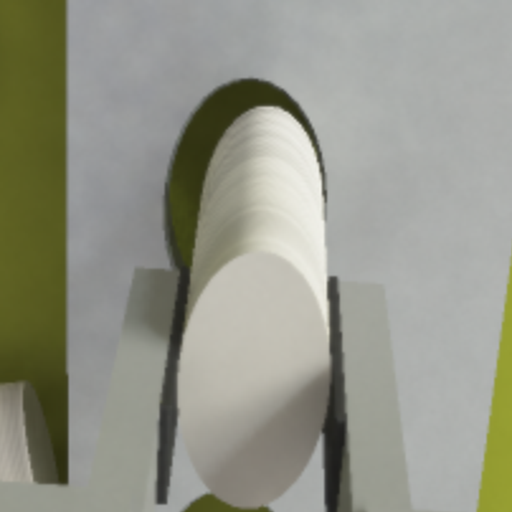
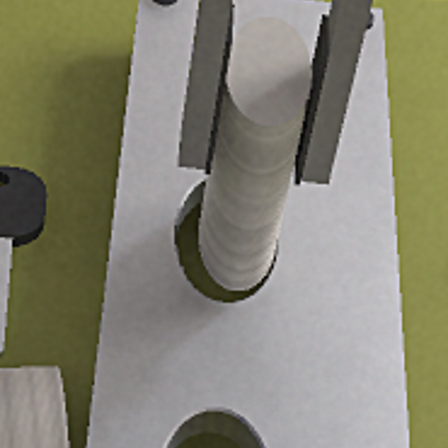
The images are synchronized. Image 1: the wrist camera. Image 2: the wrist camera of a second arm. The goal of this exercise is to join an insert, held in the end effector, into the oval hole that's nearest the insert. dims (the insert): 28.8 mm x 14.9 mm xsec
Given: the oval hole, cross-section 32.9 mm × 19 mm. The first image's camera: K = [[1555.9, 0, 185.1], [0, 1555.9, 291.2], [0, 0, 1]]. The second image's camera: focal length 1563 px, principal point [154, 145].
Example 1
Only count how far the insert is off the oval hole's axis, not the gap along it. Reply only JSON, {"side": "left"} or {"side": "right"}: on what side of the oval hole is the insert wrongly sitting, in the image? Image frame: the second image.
{"side": "right"}

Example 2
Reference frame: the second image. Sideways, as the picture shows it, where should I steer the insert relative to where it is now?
Further left
